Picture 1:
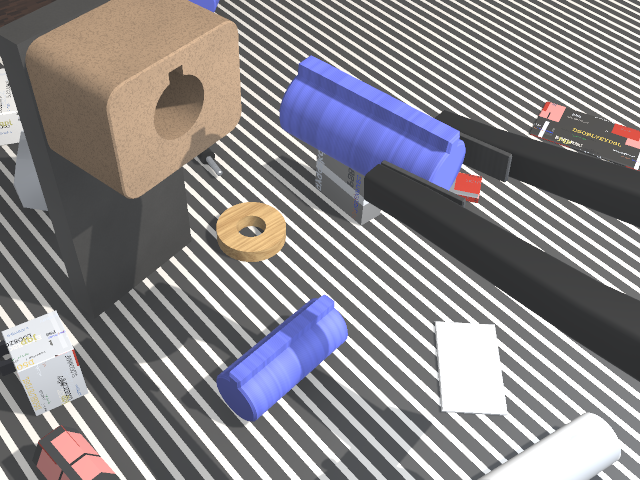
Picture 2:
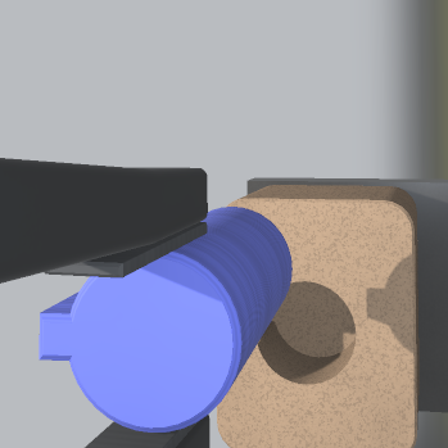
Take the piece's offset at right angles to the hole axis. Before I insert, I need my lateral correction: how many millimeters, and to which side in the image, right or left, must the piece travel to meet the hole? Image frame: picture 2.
11.1 mm, right
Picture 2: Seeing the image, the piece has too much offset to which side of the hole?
The left
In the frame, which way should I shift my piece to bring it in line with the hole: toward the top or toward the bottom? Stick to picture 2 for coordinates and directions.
bottom
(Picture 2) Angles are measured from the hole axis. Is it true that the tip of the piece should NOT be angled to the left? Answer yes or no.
yes
